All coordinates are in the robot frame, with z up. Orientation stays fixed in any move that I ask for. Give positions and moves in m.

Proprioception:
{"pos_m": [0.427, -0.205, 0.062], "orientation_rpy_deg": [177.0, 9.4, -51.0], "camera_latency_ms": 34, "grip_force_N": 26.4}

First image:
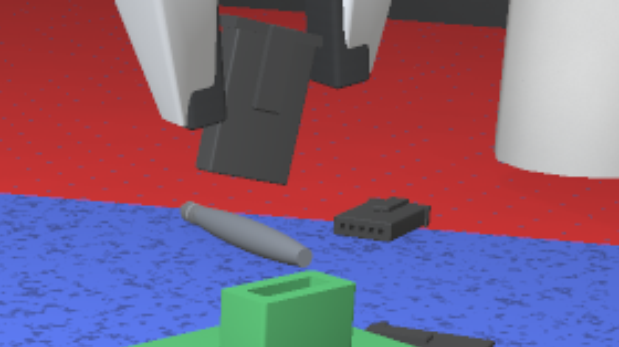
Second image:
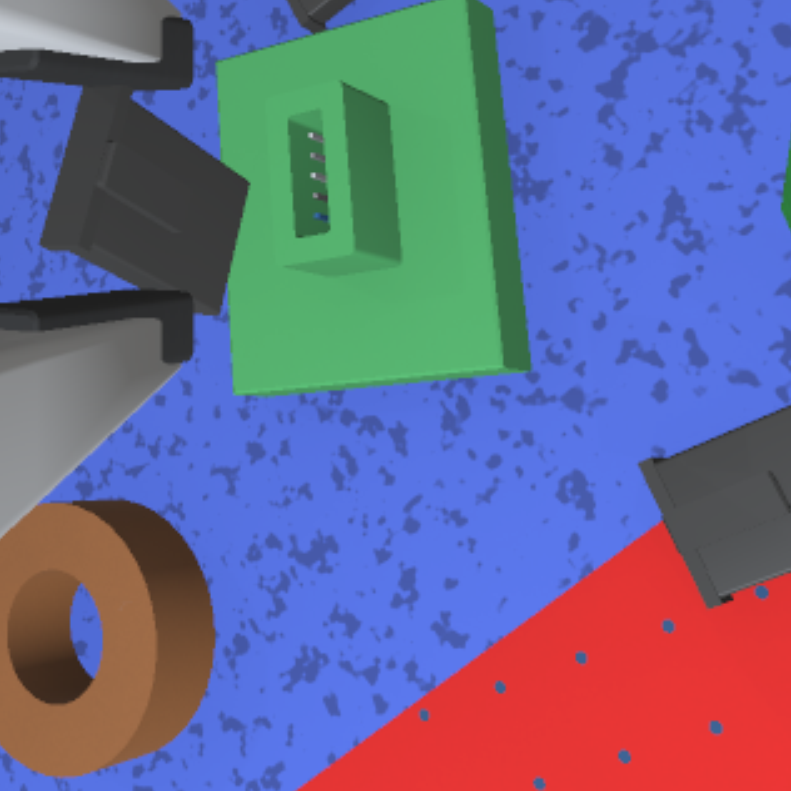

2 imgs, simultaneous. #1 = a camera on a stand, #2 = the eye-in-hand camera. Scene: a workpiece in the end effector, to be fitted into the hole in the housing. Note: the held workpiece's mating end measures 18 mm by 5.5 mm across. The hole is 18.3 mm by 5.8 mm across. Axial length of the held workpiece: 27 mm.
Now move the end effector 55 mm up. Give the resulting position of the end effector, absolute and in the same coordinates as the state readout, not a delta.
[0.427, -0.205, 0.117]
